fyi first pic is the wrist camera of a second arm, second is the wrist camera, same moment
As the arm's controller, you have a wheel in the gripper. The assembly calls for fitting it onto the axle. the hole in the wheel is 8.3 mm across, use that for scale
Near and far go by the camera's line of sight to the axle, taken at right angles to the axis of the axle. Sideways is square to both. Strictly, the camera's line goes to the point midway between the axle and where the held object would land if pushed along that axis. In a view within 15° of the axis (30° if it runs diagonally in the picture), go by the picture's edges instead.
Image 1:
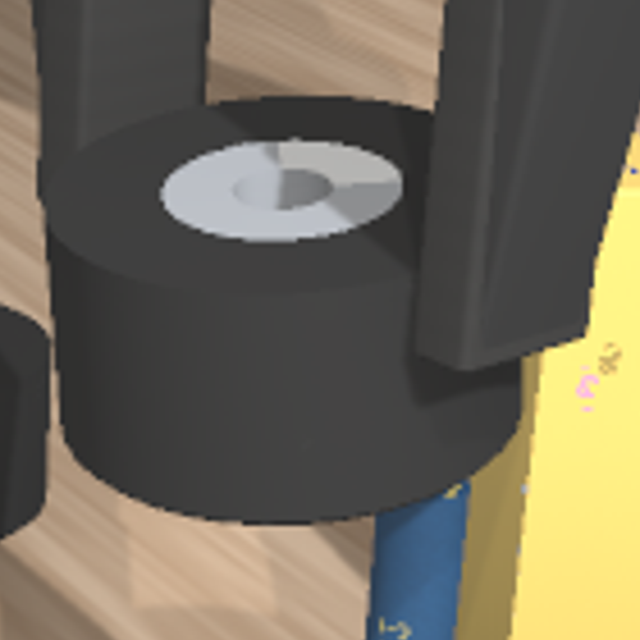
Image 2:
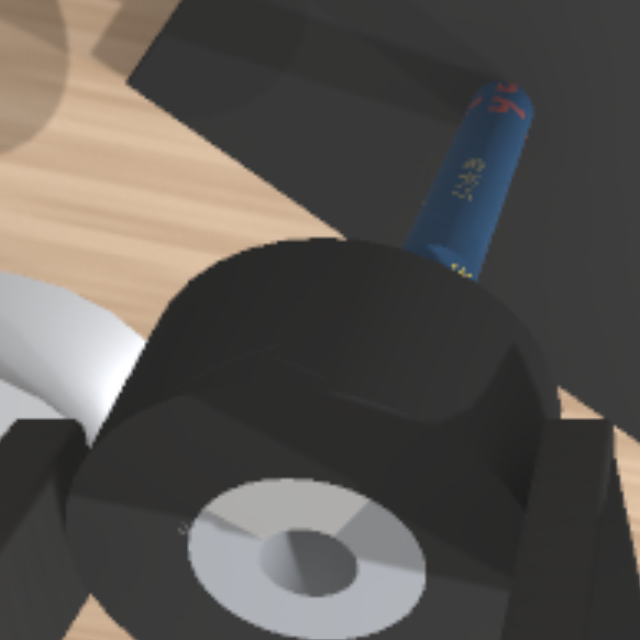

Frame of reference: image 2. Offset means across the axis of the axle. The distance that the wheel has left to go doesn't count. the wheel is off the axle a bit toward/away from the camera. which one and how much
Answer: away, 12 mm

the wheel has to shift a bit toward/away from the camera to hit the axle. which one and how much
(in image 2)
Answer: toward, 12 mm

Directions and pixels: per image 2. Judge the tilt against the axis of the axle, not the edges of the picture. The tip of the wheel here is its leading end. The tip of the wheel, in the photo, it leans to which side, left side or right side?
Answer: left

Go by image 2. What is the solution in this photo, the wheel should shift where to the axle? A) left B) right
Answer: B

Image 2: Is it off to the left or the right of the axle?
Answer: left

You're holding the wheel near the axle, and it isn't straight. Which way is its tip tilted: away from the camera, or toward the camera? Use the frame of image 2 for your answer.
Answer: toward

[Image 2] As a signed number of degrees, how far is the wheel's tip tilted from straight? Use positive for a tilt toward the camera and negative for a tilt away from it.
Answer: +8°

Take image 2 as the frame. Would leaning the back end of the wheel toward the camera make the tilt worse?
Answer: No
